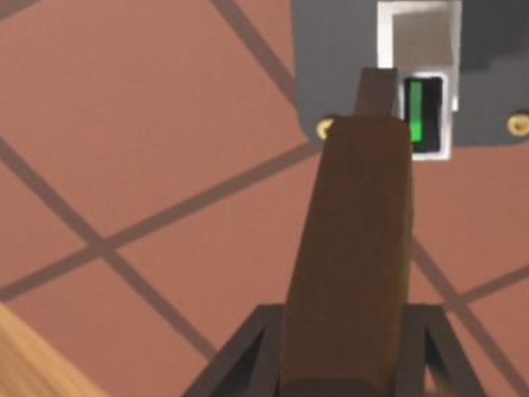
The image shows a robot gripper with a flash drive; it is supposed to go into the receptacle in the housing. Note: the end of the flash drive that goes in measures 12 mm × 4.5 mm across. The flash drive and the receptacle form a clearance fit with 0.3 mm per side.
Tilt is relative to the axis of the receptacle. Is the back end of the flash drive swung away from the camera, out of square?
No

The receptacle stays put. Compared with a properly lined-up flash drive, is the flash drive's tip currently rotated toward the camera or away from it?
The tip is rotated 3° away from the camera.

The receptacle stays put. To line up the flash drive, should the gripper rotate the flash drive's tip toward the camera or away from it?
Rotate the tip 3° toward the camera.

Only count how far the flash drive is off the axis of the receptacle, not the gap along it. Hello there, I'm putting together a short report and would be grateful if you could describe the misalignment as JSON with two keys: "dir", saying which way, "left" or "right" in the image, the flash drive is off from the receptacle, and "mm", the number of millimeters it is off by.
{"dir": "left", "mm": 5.3}

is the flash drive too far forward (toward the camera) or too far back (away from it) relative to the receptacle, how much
too far forward, 4.0 mm

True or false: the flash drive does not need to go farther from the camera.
False

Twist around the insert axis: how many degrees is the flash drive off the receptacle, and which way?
2°, counterclockwise

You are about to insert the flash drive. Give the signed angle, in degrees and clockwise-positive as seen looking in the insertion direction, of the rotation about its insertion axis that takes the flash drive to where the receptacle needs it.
+2°

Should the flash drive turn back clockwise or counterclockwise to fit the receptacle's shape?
clockwise

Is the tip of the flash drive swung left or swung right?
It's swung right.
